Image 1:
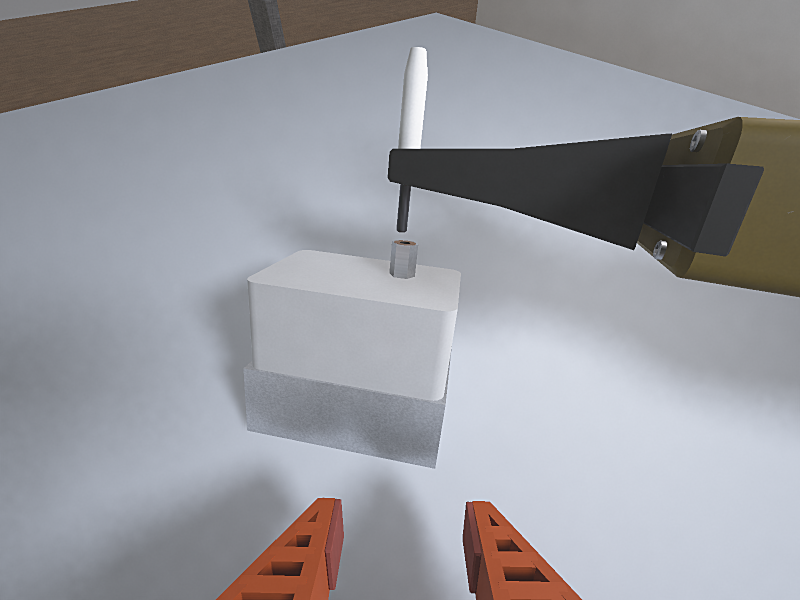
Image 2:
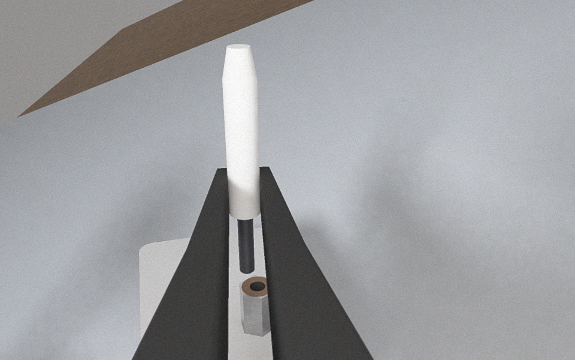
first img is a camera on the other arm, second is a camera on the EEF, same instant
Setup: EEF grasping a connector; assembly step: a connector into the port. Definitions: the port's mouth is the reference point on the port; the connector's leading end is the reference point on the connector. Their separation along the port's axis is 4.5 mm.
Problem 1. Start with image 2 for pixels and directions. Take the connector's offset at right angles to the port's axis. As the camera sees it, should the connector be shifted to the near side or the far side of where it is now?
the near side
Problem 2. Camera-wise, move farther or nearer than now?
Nearer
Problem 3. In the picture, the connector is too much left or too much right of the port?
Too much left
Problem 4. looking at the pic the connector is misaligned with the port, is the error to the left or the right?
to the left
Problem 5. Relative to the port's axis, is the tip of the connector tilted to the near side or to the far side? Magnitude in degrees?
0 degrees
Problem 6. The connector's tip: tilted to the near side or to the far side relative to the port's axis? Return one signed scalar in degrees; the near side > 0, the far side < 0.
0
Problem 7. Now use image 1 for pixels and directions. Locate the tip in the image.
(401, 231)
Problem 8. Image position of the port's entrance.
(405, 242)
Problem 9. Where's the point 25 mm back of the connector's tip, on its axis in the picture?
(407, 161)
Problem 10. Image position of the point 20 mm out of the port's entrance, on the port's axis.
(410, 189)
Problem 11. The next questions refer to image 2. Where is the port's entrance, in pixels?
(257, 286)
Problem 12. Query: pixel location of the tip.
(247, 270)
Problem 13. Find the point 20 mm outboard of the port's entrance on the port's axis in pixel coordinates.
(255, 222)
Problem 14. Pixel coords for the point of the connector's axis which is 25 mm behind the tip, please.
(244, 186)
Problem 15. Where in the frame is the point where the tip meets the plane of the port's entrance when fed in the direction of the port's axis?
(247, 284)
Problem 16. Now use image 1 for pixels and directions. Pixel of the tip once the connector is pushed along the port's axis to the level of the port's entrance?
(400, 243)
